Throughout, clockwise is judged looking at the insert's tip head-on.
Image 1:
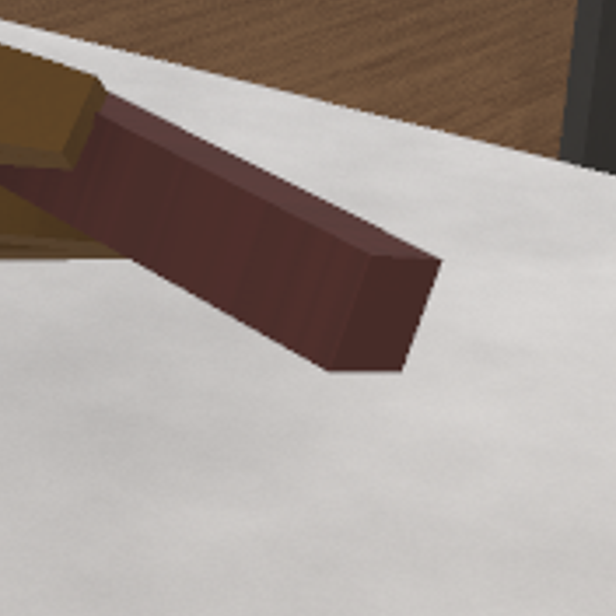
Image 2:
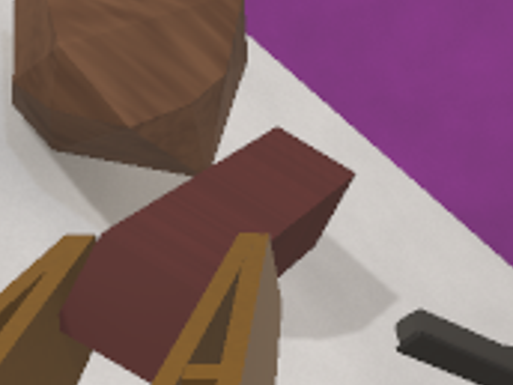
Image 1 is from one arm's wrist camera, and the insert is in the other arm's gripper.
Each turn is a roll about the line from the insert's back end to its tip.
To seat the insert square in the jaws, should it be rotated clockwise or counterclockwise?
clockwise
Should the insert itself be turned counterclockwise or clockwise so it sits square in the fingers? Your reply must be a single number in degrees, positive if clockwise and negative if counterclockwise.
+32
